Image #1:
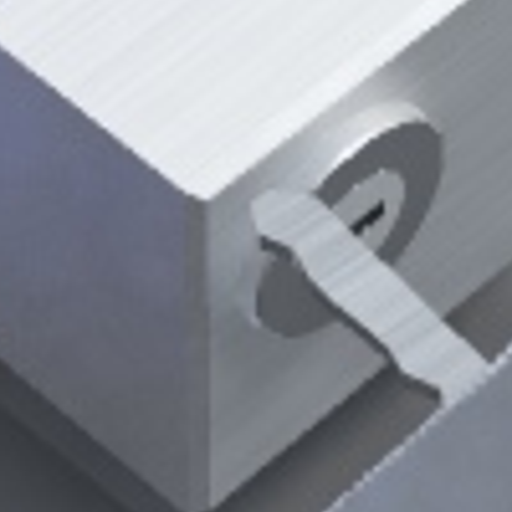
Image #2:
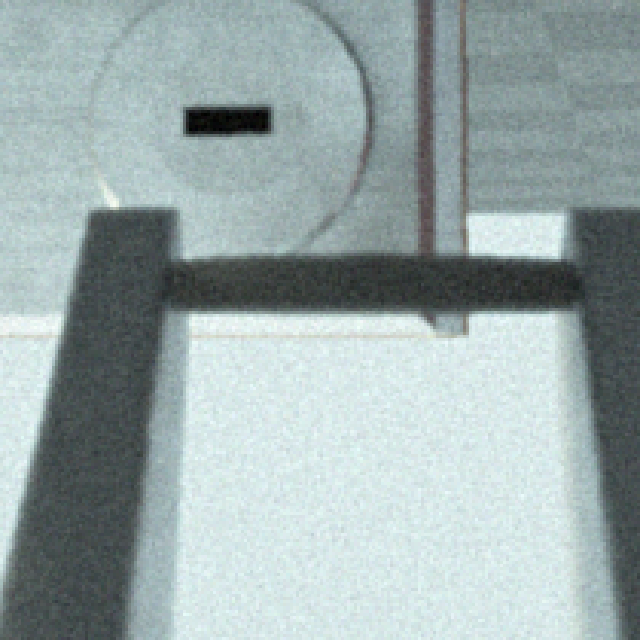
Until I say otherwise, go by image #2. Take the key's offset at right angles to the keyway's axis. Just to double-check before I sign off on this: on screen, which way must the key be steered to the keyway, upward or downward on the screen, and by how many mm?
Upward, 16 mm
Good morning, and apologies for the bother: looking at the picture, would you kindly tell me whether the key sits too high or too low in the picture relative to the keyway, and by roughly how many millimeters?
Too low, by 16 mm
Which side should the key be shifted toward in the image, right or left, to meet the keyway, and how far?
Left, 13 mm
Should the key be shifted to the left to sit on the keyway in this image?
Yes
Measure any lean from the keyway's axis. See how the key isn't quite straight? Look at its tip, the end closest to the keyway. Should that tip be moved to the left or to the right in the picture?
Right
